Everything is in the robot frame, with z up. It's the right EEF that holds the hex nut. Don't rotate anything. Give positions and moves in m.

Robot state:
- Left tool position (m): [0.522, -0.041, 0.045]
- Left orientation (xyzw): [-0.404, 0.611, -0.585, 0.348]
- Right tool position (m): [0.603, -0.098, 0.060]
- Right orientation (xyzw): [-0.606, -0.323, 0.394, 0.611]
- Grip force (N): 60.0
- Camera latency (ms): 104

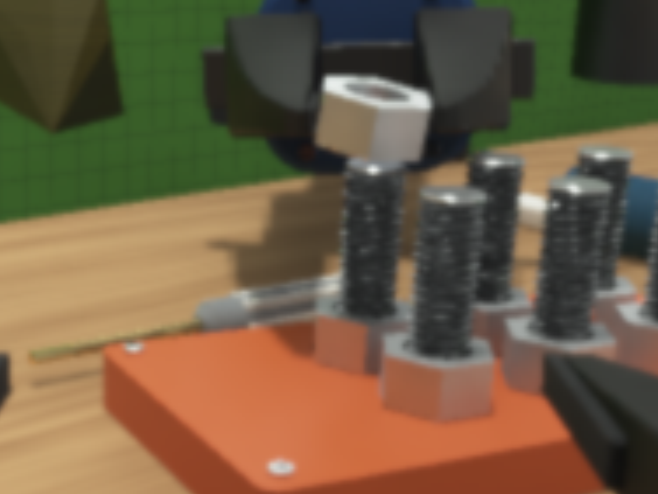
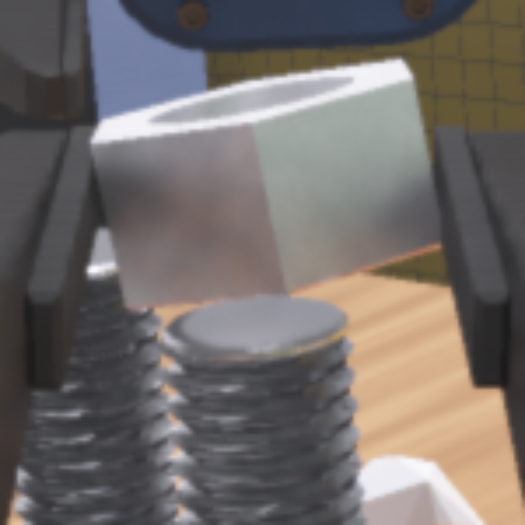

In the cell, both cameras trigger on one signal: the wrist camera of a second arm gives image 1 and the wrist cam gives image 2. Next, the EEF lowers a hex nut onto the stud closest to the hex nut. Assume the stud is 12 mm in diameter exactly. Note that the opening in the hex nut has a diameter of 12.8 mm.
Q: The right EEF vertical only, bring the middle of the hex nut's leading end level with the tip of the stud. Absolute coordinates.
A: [0.603, -0.098, 0.057]
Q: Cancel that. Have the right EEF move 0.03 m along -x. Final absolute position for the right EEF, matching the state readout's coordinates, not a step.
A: [0.573, -0.098, 0.060]
